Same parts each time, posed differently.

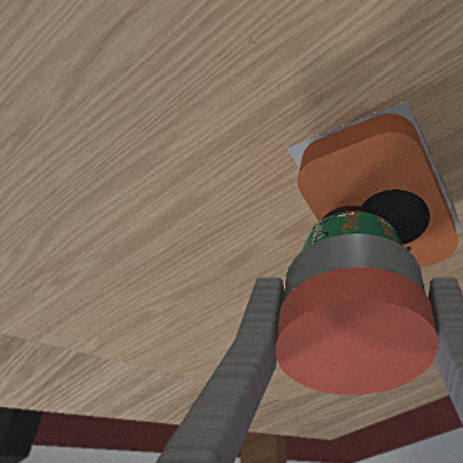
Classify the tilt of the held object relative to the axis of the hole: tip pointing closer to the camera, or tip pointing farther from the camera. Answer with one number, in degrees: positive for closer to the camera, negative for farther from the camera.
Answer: 3

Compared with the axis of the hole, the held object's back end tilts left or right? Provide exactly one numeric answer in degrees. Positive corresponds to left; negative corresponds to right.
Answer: -2
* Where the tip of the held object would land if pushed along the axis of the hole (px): (351, 227)

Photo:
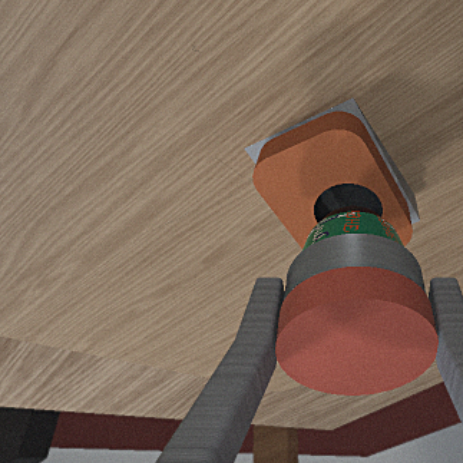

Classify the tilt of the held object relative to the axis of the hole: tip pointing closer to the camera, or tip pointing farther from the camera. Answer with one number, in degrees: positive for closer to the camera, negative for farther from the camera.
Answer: 1

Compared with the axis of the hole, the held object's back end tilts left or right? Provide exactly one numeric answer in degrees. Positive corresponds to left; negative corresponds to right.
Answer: -1
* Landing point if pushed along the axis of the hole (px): (352, 214)

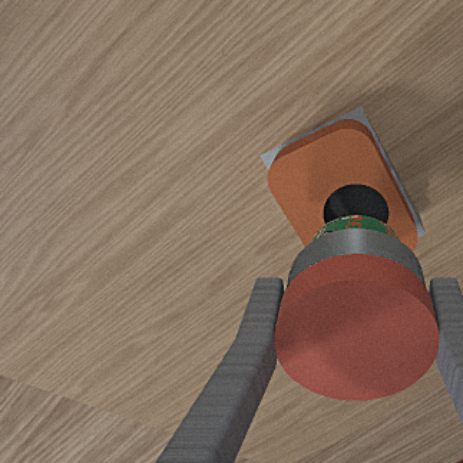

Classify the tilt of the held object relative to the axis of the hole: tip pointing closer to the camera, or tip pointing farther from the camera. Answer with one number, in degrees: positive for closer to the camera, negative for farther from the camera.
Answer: 5

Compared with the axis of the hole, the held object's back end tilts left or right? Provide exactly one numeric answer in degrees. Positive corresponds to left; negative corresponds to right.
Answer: -1
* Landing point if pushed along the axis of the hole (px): (355, 221)

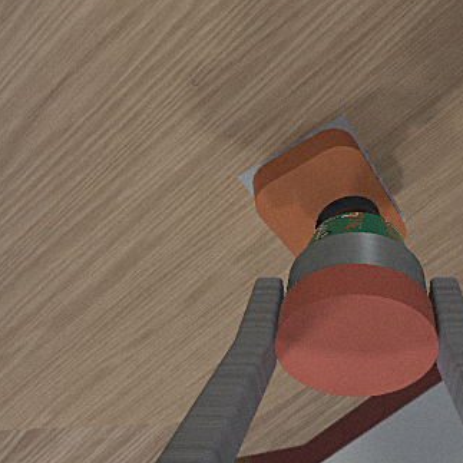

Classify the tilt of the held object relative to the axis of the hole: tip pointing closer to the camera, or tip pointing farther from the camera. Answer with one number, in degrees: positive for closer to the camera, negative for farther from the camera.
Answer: -4

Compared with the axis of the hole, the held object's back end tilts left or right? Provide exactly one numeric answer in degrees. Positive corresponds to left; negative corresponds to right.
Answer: 14
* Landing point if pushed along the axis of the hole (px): (347, 212)

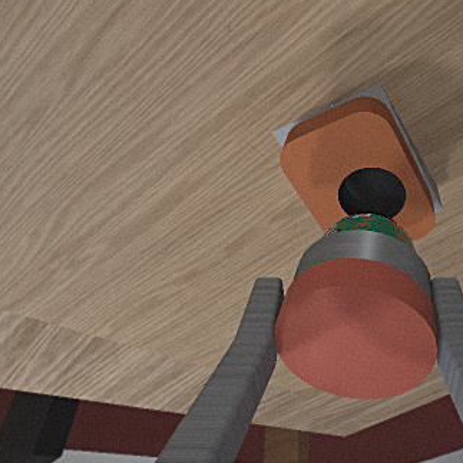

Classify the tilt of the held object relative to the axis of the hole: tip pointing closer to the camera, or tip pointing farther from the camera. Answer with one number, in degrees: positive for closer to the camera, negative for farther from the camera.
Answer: -2

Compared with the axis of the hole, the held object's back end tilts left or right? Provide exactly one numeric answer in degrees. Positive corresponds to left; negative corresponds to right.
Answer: 4
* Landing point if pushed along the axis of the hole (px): (370, 213)

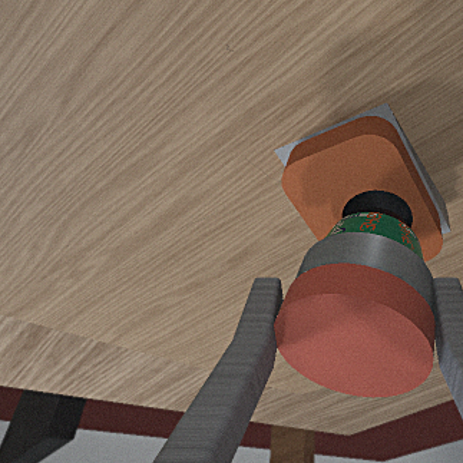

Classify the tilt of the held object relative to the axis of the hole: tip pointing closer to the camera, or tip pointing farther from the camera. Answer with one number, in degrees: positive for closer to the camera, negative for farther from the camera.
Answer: 1

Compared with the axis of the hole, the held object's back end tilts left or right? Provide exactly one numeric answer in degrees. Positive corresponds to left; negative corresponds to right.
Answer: 7
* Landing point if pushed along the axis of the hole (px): (378, 224)

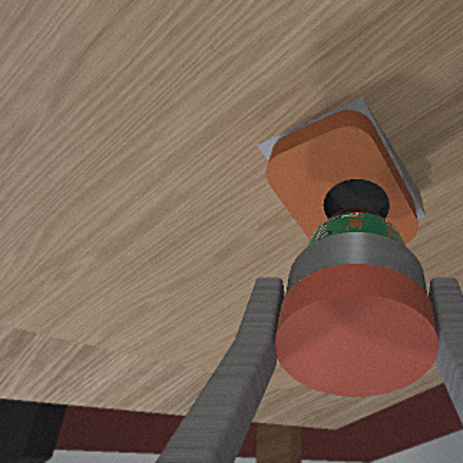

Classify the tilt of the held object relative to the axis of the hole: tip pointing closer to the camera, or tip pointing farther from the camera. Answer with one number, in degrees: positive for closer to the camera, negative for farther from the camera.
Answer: 0

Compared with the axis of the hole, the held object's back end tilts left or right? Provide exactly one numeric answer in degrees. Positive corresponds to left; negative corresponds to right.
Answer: 0
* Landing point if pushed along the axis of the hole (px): (356, 206)

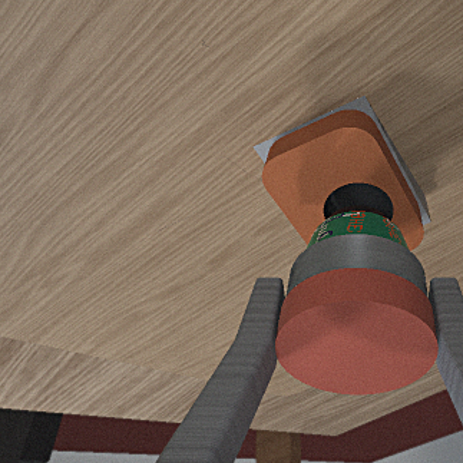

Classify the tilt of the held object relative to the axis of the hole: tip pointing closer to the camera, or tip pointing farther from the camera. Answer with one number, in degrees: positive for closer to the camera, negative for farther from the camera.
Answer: 3

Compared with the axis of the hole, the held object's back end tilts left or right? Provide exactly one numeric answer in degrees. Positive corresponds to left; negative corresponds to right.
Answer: 1
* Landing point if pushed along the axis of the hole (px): (358, 217)
